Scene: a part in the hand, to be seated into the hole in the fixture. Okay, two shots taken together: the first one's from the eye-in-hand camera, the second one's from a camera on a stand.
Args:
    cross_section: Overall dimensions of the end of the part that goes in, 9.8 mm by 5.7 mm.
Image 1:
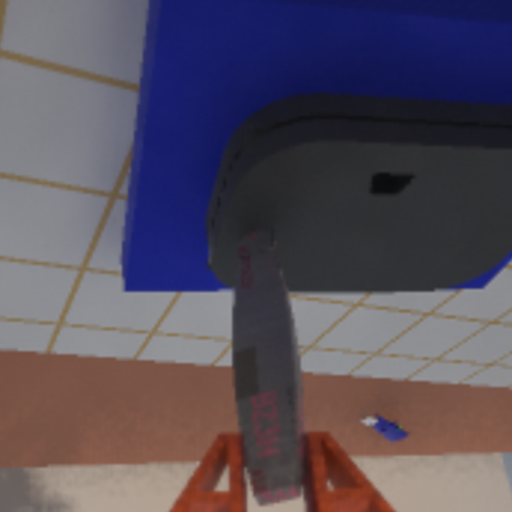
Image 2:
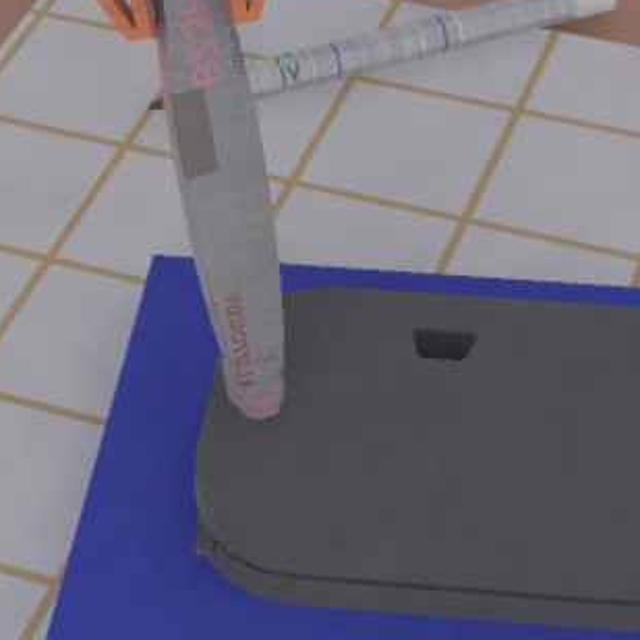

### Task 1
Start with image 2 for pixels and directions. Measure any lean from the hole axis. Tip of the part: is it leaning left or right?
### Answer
Right.
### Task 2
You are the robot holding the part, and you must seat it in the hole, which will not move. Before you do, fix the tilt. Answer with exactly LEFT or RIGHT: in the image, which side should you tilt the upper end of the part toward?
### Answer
RIGHT
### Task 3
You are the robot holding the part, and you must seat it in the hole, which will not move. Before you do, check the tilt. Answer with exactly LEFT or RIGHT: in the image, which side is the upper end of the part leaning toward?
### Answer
LEFT
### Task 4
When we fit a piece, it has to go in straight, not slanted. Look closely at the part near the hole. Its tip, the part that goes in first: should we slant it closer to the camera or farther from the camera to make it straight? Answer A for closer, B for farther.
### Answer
B
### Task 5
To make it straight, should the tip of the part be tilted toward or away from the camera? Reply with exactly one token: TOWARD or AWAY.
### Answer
AWAY
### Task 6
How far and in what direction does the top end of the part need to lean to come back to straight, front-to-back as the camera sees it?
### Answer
21° toward the camera
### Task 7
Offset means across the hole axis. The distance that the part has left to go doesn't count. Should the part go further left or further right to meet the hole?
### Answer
right
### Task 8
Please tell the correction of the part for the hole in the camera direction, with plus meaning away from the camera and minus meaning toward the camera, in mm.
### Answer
+15.9 mm
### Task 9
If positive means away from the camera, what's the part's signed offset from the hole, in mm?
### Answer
-15.9 mm
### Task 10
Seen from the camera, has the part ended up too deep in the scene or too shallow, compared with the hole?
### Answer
Too shallow
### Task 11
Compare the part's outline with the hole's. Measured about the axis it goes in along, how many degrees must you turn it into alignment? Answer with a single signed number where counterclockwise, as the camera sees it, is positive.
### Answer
-31 degrees
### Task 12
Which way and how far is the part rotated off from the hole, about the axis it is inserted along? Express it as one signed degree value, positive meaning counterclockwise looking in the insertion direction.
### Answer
+31°
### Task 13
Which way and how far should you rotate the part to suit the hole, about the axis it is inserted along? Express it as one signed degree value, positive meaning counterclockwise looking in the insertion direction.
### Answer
-31°
